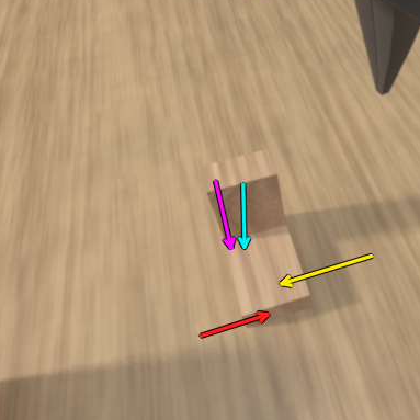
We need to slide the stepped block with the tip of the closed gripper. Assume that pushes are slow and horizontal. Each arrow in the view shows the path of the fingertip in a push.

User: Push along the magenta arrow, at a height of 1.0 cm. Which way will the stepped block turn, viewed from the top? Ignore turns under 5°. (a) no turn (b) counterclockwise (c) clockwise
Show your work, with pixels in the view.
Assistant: The push goes from (215, 181) to (231, 247).
In the view, it goes mostly down.
The center of mass is at (255, 231). Projected to the push's height, it's at (259, 244).
The push's line passes left of the center of mass.
Pushing down, left of the center of mass, turns it counterclockwise.
Answer: b
